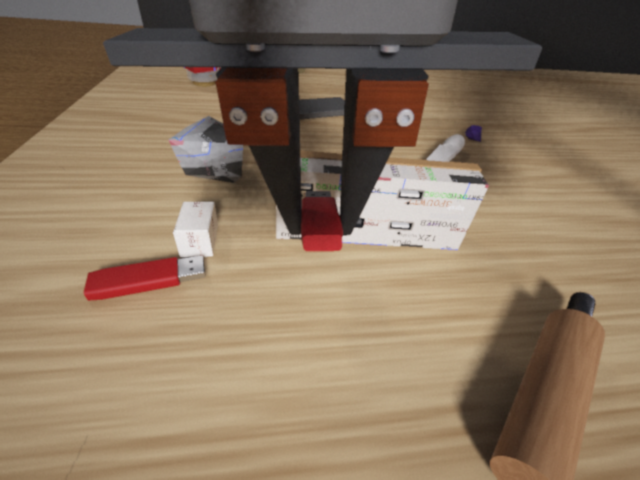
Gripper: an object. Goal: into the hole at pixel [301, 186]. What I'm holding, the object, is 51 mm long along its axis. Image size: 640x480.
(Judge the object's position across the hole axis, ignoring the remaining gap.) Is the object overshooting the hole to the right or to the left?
right

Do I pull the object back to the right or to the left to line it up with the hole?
left

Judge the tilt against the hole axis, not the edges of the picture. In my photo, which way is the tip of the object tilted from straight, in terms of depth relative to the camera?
Away from the camera

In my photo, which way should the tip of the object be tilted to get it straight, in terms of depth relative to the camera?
Toward the camera

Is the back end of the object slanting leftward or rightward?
It slants rightward.

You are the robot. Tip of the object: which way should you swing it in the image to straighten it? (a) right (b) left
a

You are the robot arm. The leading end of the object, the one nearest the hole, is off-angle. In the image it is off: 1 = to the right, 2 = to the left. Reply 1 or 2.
2

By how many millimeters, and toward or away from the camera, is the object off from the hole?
0.9 mm toward the camera.

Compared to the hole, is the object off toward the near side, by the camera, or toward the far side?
Toward the near side, 0.9 mm.
